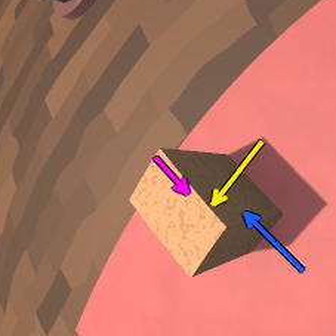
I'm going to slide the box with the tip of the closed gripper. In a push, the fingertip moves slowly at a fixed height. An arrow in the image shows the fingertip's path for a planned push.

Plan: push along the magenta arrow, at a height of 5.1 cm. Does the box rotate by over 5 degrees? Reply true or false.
false
